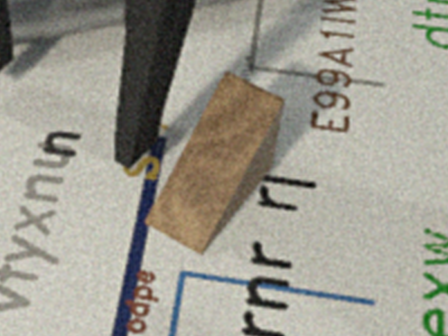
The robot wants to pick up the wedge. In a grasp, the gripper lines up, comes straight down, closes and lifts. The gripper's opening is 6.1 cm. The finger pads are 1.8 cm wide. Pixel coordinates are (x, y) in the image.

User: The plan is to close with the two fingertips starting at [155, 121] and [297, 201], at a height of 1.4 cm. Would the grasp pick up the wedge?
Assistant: Yes.
